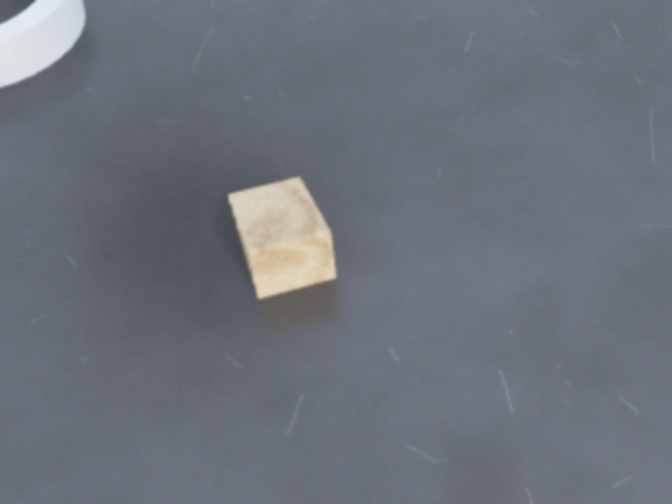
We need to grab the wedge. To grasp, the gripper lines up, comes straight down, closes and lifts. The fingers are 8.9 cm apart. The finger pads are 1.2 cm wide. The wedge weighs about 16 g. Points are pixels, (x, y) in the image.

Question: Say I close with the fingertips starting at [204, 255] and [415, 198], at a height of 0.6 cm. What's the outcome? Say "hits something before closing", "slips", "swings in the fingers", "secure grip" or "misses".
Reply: secure grip
